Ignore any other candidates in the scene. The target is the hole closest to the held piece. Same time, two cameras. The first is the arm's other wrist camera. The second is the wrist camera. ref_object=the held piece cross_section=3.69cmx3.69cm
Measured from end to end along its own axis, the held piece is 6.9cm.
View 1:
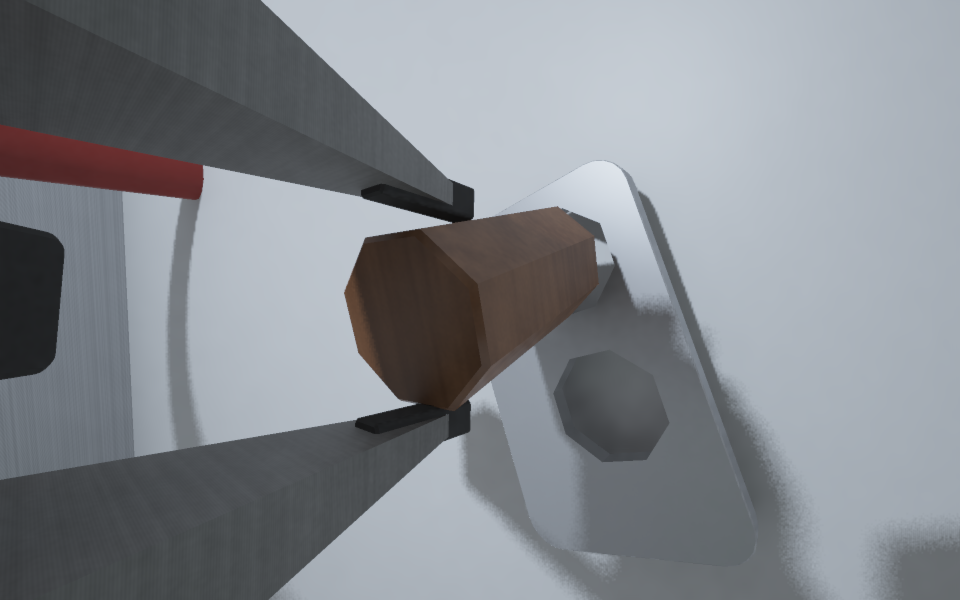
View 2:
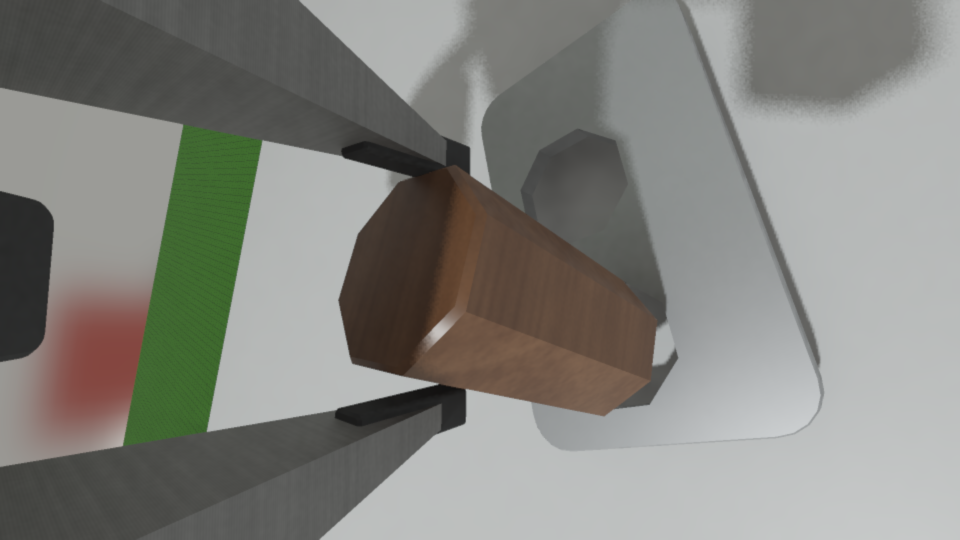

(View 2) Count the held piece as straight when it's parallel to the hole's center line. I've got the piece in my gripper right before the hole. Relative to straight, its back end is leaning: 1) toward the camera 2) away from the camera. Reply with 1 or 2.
2
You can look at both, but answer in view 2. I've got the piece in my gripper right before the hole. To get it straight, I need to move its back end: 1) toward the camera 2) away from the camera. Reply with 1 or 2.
1
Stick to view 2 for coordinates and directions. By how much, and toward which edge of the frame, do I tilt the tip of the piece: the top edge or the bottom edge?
12° toward the top edge
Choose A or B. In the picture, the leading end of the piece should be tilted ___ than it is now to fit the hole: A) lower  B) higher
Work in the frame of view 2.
B
